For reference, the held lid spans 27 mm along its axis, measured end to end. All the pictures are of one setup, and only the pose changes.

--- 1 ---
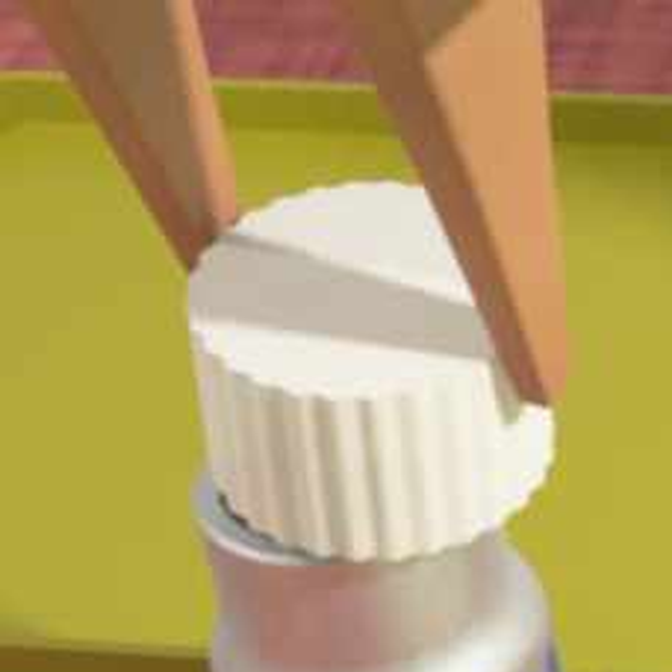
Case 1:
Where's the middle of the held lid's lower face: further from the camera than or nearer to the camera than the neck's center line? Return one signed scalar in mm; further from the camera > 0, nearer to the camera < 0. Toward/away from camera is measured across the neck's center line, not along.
-4

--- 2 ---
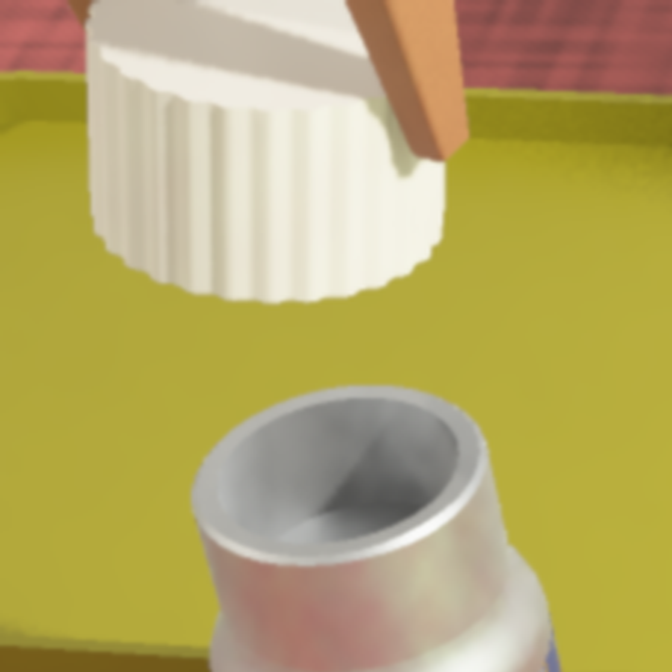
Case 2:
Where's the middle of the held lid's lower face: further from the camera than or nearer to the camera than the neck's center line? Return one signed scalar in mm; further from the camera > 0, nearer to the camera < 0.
12

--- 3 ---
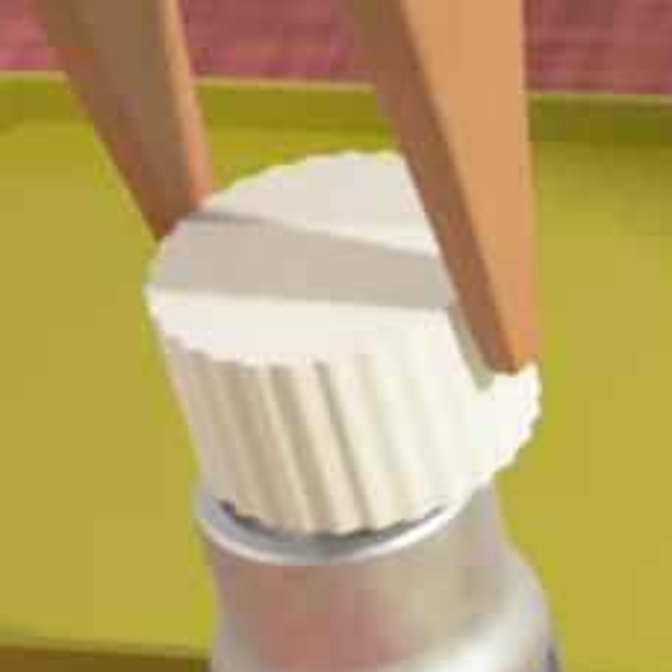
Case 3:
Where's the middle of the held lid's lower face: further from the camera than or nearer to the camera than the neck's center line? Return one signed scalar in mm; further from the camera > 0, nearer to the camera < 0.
-9

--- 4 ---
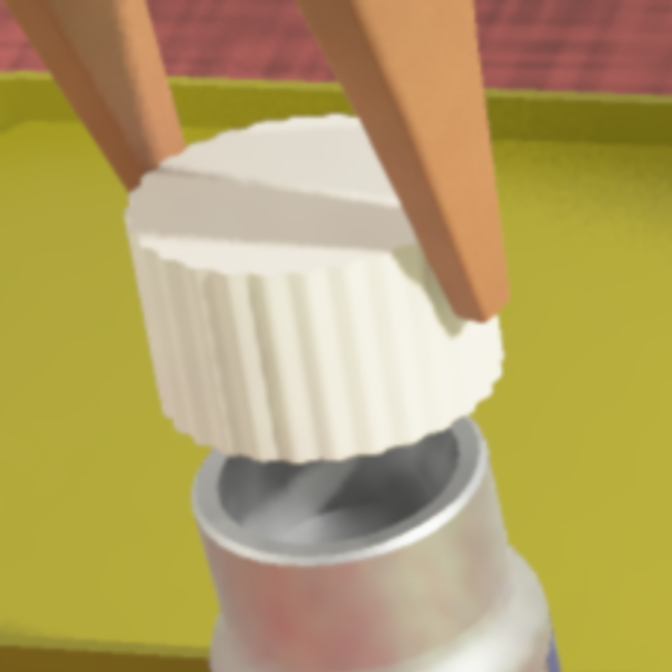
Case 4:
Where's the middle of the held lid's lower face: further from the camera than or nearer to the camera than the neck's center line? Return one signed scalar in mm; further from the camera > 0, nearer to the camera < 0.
2
